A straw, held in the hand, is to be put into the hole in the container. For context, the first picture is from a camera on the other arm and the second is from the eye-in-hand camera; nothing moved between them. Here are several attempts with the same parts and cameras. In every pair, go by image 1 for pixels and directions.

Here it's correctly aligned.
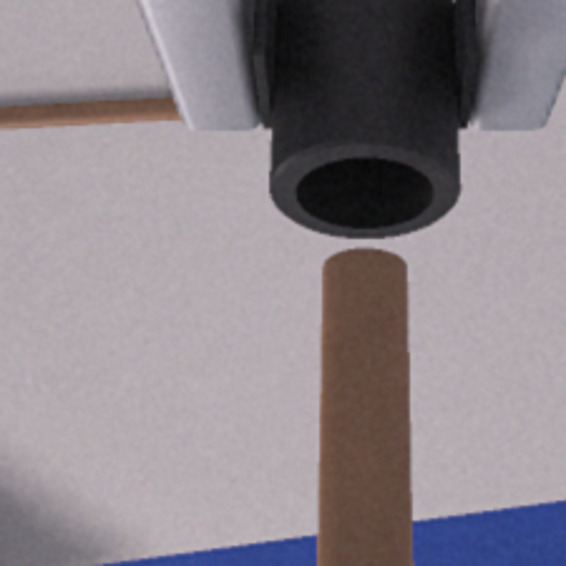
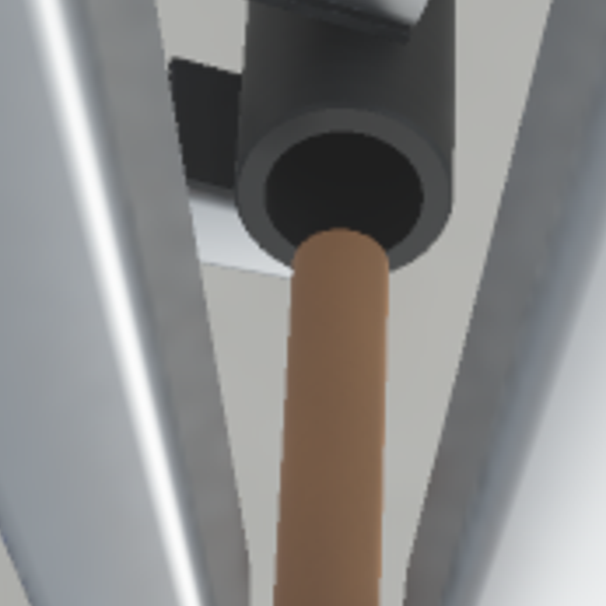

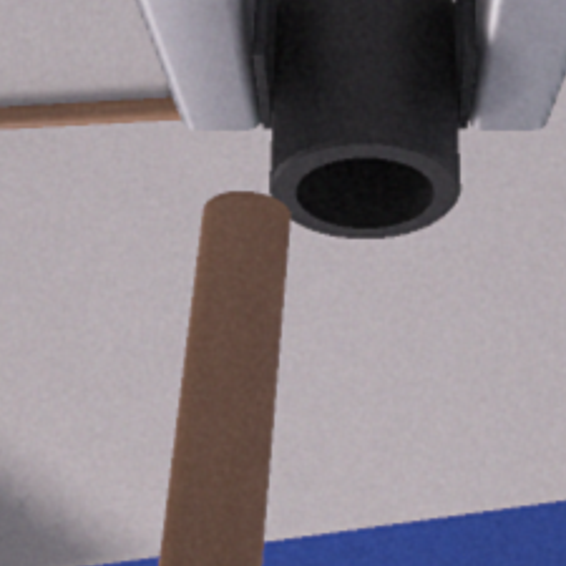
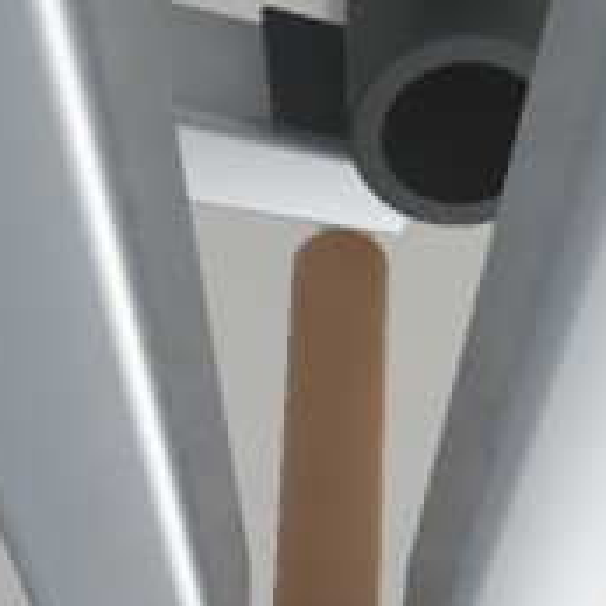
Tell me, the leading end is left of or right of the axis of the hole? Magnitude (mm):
left, 10.8 mm
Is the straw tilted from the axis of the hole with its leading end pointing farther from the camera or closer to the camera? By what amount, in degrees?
farther, 1.9°
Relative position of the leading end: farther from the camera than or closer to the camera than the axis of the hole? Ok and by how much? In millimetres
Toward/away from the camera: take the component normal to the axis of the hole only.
closer, 6.1 mm
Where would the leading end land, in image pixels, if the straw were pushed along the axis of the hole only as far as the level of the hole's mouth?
(249, 157)

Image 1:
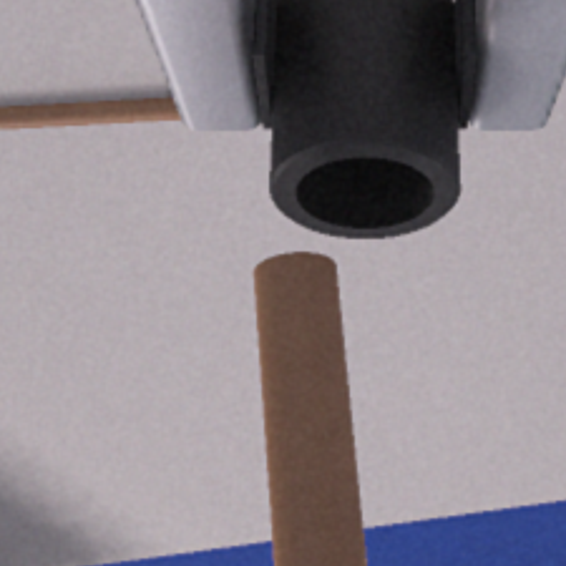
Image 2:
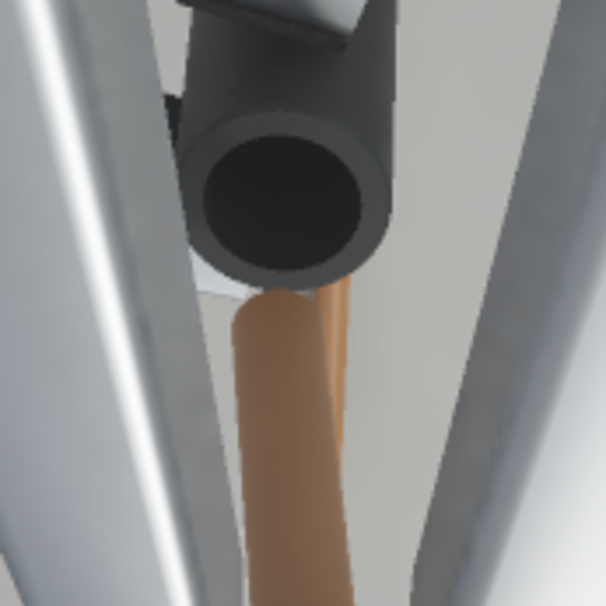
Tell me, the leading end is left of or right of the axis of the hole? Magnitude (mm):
left, 6.5 mm
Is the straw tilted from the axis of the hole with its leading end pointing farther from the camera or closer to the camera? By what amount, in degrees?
closer, 3.9°
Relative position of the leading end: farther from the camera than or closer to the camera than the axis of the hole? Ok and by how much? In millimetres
farther, 2.4 mm
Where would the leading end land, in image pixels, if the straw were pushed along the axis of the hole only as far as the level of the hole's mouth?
(296, 206)

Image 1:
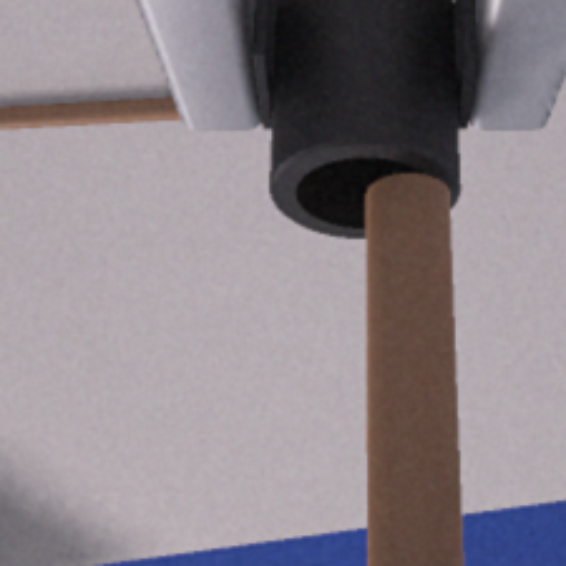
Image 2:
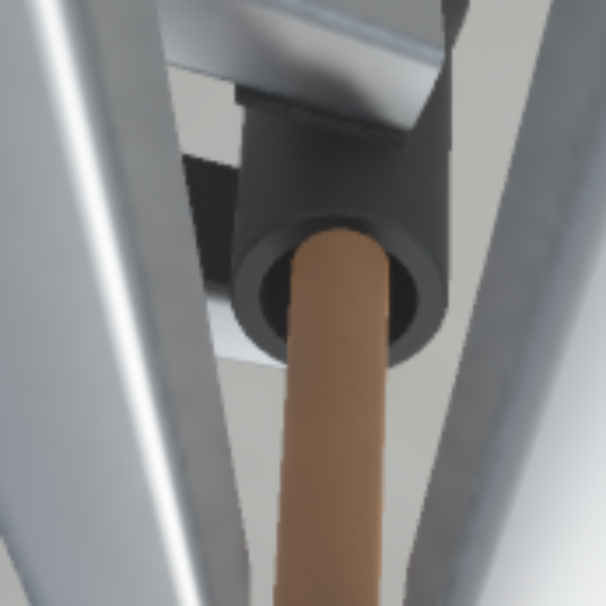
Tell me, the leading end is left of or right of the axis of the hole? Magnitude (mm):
right, 4.1 mm
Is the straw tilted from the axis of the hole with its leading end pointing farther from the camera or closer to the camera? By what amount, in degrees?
closer, 0.2°
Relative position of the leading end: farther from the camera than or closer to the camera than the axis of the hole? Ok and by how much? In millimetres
closer, 1.2 mm
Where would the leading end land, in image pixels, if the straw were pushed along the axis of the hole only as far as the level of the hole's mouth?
(408, 187)
